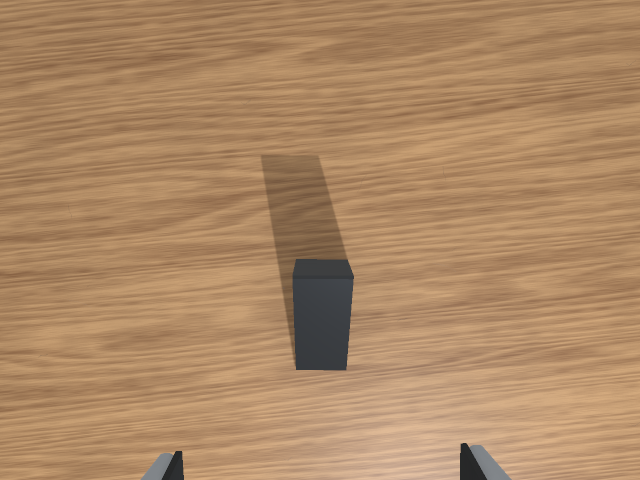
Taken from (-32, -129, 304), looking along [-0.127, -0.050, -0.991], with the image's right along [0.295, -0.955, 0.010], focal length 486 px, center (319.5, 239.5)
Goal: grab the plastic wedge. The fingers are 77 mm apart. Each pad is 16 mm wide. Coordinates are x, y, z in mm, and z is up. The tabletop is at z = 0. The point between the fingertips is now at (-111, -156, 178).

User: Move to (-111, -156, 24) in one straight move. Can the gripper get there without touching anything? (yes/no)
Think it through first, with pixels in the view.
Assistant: Path of the gripper's tip: (322, 473) to (318, 314)
Height above the table: 178 mm to 24 mm
Nothing is in the way.
Answer: yes

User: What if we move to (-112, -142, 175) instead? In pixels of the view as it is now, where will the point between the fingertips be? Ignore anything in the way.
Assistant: (274, 456)
